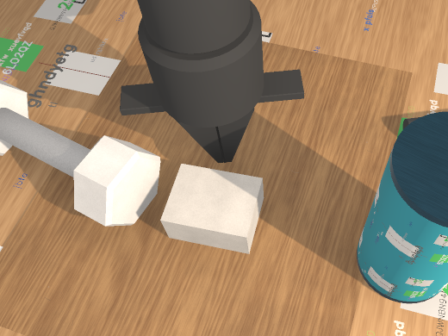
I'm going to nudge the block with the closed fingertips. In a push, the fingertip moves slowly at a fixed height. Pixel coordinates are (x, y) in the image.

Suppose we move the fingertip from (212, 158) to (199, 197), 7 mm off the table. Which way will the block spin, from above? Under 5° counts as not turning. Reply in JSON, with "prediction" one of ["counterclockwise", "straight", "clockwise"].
{"prediction": "counterclockwise"}
